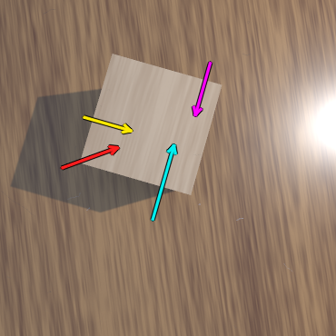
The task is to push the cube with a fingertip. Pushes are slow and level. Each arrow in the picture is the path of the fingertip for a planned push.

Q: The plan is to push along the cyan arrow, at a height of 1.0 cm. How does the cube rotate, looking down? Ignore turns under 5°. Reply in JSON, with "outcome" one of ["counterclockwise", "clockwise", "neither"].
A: {"outcome": "counterclockwise"}
